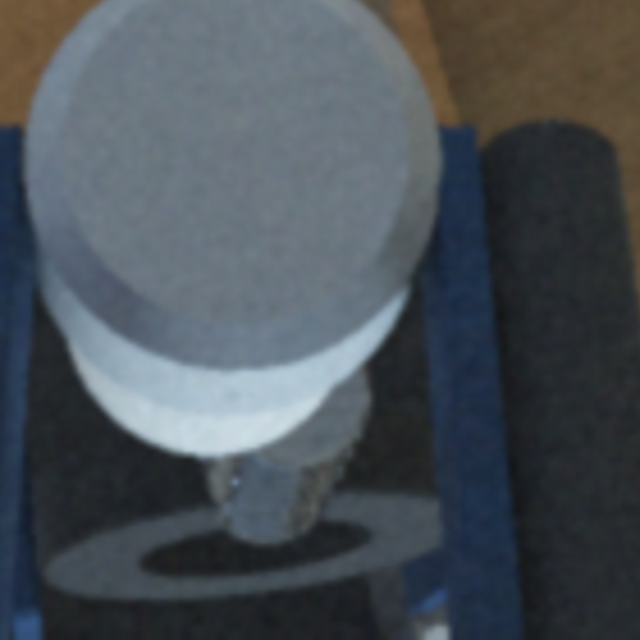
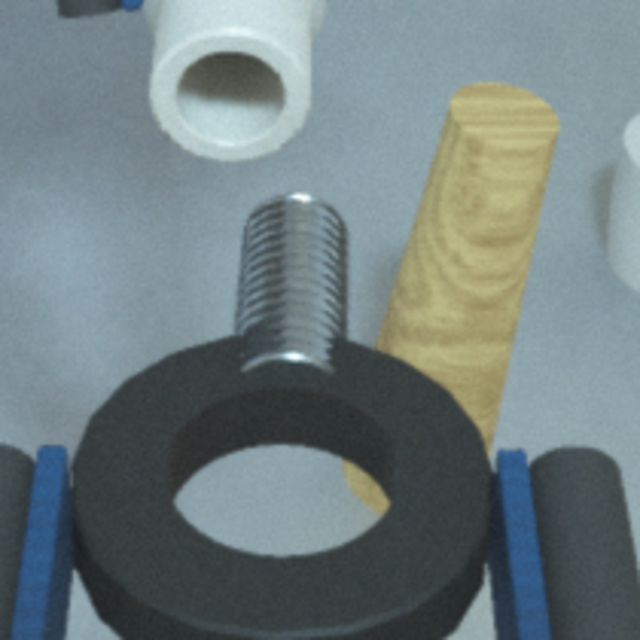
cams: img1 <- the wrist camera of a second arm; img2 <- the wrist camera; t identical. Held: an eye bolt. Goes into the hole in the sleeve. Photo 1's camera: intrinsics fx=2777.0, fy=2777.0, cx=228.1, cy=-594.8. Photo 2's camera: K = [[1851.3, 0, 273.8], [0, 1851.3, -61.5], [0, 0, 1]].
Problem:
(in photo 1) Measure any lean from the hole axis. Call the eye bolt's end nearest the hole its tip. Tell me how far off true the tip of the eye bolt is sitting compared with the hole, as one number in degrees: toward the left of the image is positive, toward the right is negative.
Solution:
-2°

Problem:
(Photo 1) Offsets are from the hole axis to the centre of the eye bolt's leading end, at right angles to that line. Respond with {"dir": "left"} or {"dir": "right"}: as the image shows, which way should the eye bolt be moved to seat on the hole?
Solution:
{"dir": "left"}

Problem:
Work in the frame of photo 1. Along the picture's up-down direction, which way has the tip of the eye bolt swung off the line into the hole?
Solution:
Upward

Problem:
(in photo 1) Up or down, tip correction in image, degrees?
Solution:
Down 2°
